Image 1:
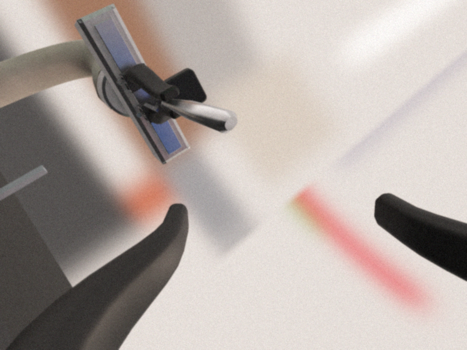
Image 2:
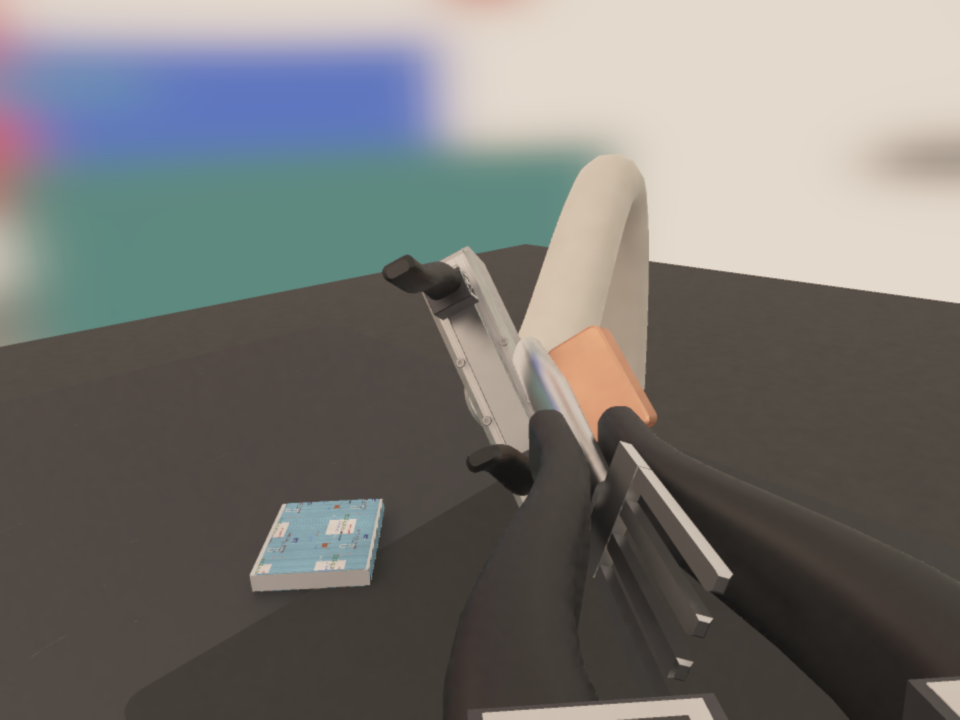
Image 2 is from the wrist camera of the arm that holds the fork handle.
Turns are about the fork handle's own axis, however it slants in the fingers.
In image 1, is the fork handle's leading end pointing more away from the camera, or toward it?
toward
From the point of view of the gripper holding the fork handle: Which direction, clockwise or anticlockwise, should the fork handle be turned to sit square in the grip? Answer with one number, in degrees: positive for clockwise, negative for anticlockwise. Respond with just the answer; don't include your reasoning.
-20
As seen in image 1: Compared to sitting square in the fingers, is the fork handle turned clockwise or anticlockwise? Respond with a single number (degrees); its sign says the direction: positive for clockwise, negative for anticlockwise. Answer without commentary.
-20
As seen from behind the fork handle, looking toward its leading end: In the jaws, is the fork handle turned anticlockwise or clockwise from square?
clockwise
